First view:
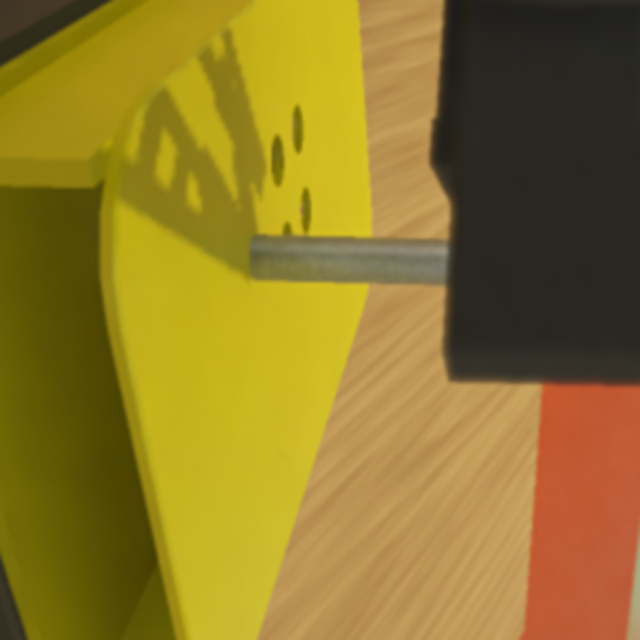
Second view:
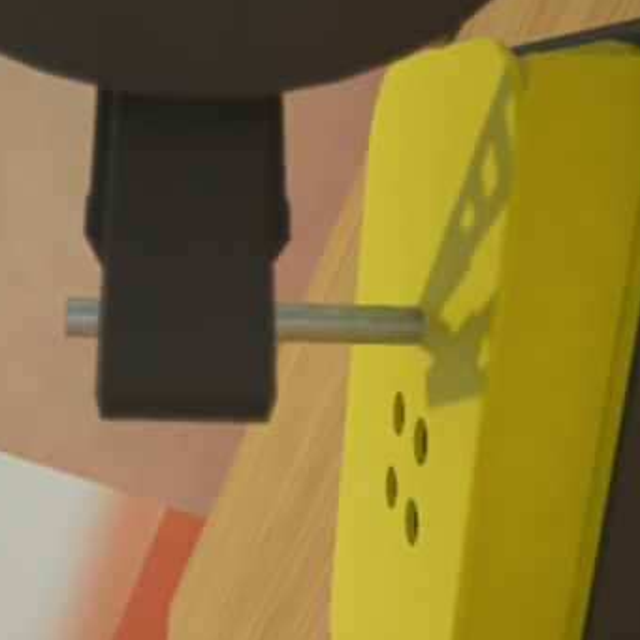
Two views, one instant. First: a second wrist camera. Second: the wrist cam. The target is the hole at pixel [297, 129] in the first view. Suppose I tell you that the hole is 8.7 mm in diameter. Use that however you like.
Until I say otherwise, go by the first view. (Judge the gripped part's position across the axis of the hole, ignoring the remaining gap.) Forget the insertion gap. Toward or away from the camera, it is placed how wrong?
Too much toward the camera

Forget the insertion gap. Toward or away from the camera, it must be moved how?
Away from the camera

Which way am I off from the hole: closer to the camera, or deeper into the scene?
Closer to the camera.

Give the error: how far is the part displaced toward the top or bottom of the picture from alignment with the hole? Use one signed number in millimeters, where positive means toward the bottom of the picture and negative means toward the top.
+21.0 mm

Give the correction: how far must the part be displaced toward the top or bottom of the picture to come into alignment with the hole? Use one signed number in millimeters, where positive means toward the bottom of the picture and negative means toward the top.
-21.0 mm
